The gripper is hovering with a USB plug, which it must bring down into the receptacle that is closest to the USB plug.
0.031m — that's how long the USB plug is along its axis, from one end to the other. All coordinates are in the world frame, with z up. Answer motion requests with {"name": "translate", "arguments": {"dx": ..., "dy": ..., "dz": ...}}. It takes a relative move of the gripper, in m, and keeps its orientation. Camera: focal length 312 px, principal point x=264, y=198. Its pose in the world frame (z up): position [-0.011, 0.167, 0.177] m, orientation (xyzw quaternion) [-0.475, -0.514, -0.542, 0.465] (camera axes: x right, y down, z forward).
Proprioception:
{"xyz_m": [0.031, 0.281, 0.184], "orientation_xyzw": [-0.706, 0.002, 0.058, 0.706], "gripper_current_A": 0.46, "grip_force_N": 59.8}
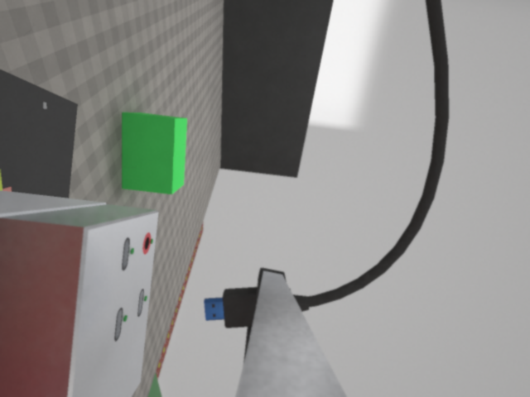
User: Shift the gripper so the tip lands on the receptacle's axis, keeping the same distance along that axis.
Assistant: {"name": "translate", "arguments": {"dx": 0.000, "dy": 0.000, "dz": 0.000}}
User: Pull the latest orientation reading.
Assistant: [-0.706, 0.002, 0.058, 0.706]
